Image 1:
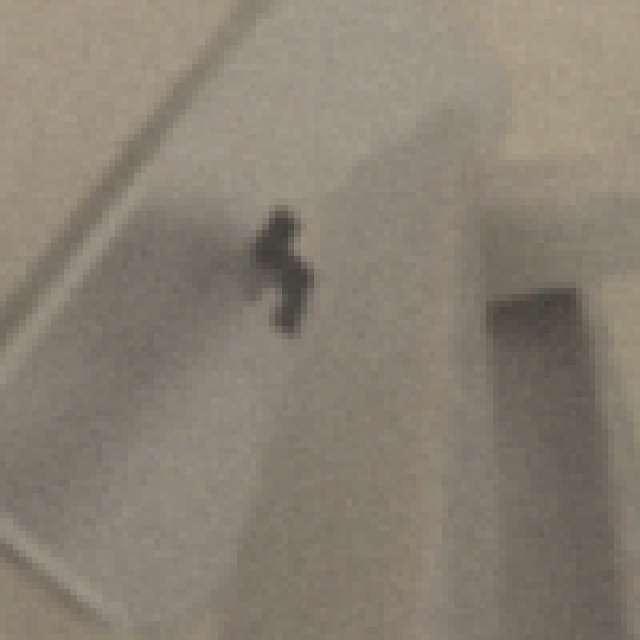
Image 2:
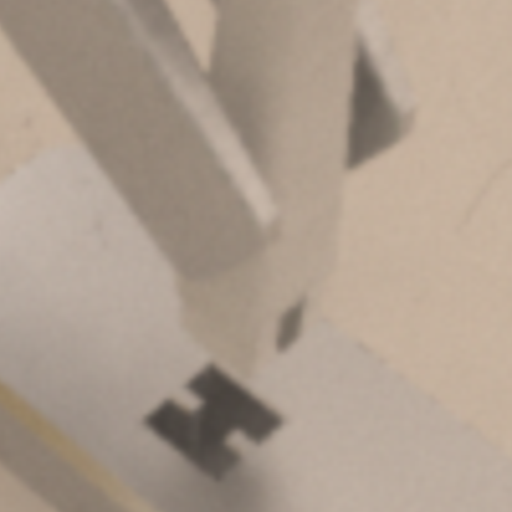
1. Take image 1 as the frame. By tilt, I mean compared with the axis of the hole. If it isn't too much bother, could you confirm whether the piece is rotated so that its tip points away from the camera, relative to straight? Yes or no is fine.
Yes
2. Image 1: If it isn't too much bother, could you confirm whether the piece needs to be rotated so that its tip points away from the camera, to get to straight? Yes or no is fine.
No
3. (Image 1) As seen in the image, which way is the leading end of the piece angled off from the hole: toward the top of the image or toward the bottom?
top
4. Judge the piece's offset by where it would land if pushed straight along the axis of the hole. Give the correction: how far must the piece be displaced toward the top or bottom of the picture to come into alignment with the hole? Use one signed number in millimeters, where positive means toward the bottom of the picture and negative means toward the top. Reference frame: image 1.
+2.6 mm
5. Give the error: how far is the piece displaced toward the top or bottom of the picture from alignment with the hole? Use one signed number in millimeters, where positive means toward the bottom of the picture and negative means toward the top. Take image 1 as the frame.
-2.6 mm
